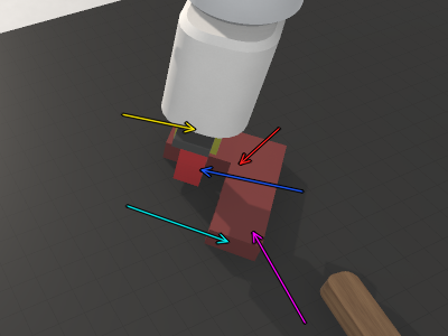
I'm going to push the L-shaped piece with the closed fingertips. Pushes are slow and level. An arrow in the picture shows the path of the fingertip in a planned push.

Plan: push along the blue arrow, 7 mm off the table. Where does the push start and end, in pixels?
From (302, 191) to (201, 170)

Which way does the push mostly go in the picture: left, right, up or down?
left

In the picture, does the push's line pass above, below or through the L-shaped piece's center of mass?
Through it

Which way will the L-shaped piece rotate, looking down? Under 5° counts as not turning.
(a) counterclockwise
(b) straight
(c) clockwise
b
